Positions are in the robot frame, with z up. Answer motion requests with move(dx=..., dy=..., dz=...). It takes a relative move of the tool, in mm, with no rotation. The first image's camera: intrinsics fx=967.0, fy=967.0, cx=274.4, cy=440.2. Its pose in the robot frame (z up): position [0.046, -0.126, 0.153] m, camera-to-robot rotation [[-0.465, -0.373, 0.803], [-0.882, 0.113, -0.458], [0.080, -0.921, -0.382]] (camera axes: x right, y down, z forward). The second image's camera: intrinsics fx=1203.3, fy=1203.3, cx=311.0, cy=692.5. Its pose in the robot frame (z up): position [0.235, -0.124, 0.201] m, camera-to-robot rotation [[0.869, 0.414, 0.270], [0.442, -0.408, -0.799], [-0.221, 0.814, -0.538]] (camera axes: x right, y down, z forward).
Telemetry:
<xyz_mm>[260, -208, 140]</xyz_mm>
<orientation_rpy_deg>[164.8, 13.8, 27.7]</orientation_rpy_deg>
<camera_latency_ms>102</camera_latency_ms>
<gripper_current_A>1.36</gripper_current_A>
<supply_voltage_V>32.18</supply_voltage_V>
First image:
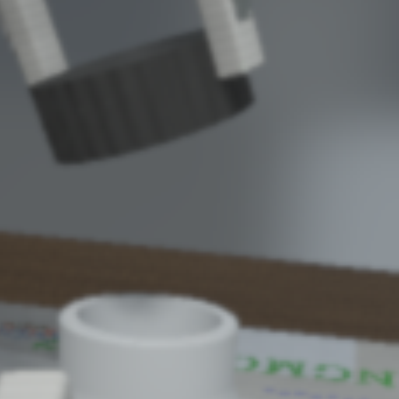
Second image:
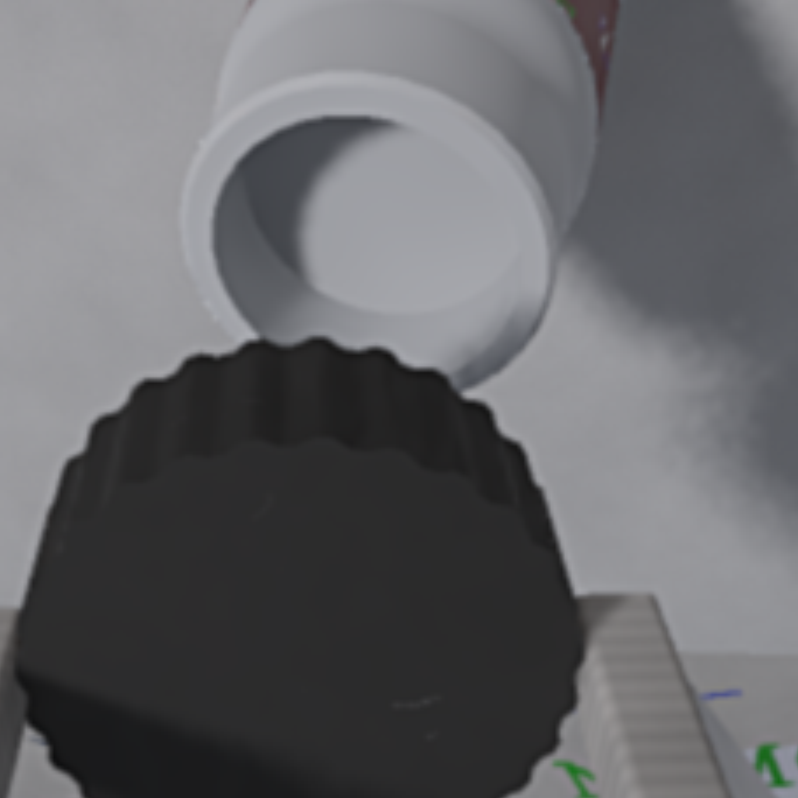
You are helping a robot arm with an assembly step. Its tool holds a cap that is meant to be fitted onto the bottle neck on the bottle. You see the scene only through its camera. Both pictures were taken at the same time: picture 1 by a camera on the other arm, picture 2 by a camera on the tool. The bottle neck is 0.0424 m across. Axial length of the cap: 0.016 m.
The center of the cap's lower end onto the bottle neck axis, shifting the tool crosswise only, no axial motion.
move(dx=-3, dy=1, dz=0)

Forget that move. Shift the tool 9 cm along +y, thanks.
move(dx=0, dy=90, dz=0)
